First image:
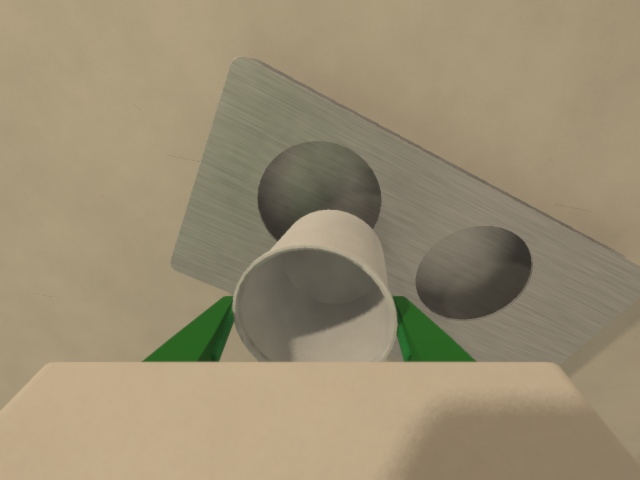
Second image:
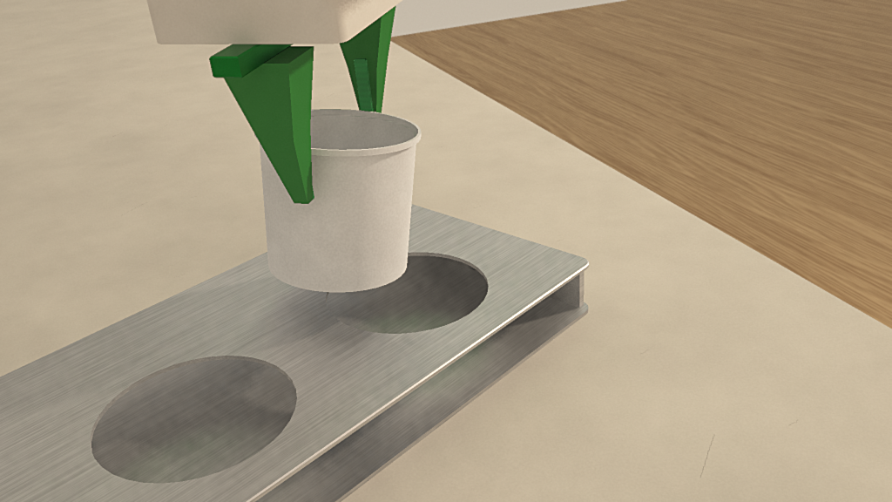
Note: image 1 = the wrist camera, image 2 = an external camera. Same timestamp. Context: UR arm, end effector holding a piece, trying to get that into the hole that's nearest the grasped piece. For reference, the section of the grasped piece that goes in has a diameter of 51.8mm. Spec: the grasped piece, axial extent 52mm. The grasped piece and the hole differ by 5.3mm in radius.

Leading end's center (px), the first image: (331, 259)
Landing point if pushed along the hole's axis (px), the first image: (331, 247)
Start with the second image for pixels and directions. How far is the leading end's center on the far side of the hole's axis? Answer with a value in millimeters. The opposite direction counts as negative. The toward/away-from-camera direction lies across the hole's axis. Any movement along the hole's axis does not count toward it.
3.6
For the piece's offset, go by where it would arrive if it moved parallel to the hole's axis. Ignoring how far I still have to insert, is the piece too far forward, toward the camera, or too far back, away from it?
It's too far back.
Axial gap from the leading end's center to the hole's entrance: 13.1 mm
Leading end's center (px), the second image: (338, 262)
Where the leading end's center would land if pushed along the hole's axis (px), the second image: (342, 292)
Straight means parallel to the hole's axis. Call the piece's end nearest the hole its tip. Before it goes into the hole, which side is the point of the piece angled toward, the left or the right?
It's angled toward the left.
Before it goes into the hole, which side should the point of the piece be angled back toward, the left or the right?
It should be angled back toward the right.
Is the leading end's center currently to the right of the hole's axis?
No
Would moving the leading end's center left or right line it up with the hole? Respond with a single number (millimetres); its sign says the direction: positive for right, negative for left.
24.7
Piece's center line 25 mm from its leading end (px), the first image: (323, 284)
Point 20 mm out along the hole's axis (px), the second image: (402, 242)
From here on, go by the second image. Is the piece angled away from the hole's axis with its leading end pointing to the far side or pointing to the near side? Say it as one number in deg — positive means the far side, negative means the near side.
-3.5
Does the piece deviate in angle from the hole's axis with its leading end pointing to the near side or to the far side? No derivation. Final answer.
Near side
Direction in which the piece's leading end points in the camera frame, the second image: [-0.05, 0.92, 0.38]
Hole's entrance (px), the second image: (407, 289)
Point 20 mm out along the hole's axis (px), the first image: (316, 220)
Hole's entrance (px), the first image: (319, 204)
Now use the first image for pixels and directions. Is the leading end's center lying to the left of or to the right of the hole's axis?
Right
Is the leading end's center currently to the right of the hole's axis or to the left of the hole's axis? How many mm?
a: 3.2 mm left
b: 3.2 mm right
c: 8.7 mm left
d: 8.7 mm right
d
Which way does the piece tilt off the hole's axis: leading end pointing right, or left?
Right
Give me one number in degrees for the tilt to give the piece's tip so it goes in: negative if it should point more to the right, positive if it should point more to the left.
+6.6°
